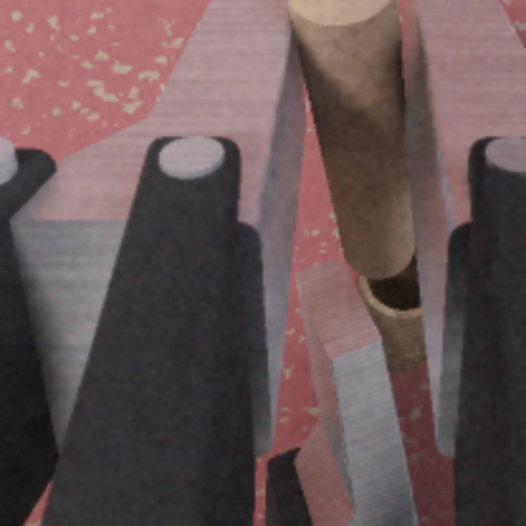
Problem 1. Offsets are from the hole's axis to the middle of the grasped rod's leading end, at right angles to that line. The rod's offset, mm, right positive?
-4.3 mm

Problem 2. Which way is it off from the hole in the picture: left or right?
Left

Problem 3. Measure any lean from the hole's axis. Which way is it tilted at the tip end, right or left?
right
